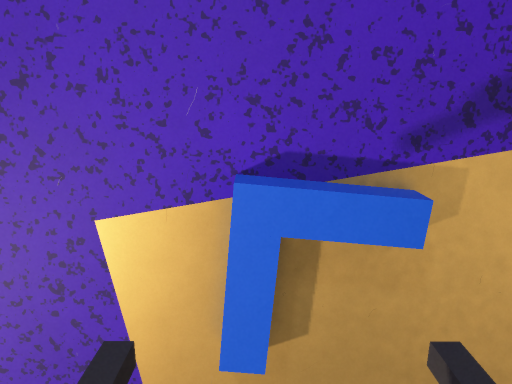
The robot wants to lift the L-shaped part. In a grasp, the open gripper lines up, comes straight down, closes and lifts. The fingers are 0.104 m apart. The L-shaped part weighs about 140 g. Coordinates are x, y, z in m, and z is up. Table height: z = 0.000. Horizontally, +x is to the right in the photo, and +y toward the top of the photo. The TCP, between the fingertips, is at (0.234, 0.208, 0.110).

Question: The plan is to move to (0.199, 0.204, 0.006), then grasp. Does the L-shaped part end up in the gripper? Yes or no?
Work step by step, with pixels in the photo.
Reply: Open fingertips: (132, 247) and (295, 247)
Their height above the table: 0.006 m
Way in: clear.
The fingers overlap it by 0.019 m from their tips.
Width at the pads: 0.029 m
Once gripped, the pads press on it head-on.
Weight: about 140 g
Center of mass: (290, 250), 0.021 m horizontally from the middle of where it's gripped
The pads can hold that.
Answer: Yes

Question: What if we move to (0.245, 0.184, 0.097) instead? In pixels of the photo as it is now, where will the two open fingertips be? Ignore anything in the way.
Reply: (176, 382) and (433, 382)

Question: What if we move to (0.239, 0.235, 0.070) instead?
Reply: (170, 239) and (405, 239)

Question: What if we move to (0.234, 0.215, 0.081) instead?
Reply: (155, 292) and (399, 292)

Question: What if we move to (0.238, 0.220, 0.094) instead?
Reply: (155, 296) and (422, 297)
